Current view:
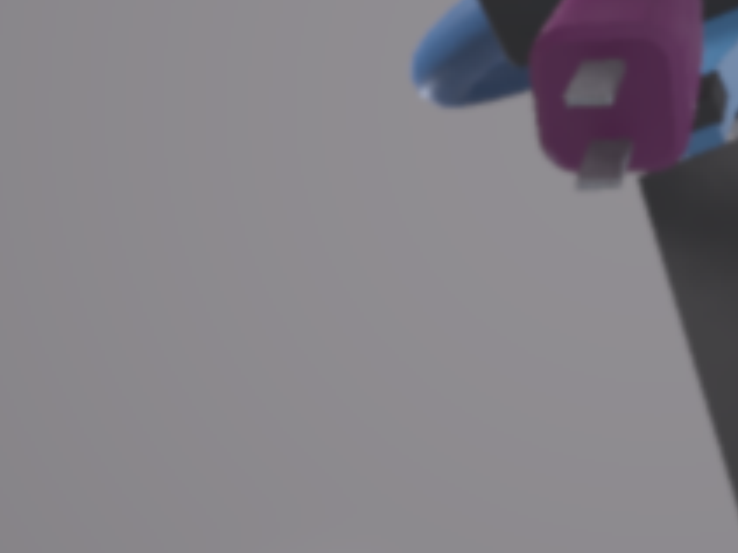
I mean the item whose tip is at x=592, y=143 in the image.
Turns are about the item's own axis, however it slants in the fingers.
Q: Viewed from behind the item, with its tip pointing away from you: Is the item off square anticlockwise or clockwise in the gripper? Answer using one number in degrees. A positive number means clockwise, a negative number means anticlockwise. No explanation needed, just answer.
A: -19
